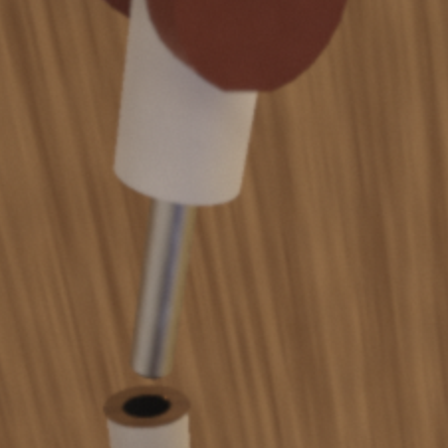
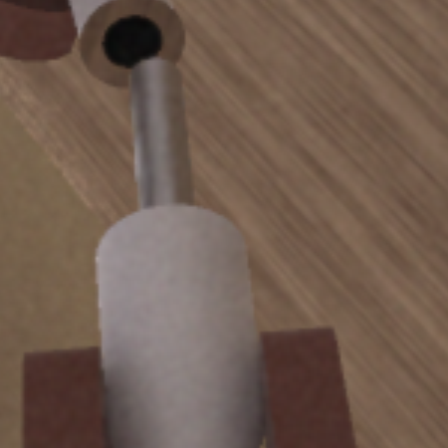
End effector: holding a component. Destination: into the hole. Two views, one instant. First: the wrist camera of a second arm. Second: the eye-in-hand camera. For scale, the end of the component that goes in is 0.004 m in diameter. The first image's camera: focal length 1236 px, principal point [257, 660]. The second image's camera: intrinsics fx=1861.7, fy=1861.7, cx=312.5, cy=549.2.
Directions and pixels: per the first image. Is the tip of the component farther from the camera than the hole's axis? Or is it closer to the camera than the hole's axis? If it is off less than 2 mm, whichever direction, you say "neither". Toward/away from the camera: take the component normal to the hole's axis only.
neither
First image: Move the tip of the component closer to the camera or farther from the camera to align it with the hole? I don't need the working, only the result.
Closer
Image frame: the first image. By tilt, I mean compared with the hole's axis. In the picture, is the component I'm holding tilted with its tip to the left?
Yes
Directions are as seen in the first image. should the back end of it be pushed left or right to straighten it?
left
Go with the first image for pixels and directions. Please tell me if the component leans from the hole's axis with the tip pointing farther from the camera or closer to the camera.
Farther
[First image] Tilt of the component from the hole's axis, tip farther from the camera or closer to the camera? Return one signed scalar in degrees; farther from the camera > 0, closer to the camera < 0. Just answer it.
3
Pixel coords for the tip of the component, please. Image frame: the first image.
[149, 371]
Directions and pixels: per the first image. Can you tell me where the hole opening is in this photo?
[146, 406]
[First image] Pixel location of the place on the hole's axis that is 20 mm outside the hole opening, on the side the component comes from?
[128, 188]
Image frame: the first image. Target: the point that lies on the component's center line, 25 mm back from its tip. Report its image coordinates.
[190, 89]
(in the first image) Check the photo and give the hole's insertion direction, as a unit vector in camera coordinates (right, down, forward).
[0.02, 0.76, 0.65]
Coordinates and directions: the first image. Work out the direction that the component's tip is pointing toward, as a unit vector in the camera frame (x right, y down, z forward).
[-0.18, 0.73, 0.66]
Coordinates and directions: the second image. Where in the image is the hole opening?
[132, 42]
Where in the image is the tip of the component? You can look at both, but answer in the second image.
[154, 73]
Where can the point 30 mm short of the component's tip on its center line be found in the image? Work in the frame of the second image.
[184, 394]
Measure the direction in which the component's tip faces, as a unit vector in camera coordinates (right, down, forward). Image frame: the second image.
[-0.11, -0.84, 0.53]
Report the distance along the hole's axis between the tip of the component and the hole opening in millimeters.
2.8 mm
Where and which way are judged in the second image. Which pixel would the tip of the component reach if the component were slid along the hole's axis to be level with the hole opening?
[148, 52]
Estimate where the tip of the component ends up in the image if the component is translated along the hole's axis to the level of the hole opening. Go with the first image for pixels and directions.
[152, 398]
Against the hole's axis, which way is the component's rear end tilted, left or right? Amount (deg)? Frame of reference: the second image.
Left, 9°
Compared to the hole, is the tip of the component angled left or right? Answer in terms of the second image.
Right.
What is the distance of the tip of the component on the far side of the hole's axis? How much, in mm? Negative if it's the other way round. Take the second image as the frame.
1.3
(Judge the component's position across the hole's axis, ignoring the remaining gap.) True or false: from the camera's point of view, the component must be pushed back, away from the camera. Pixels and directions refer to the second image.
False
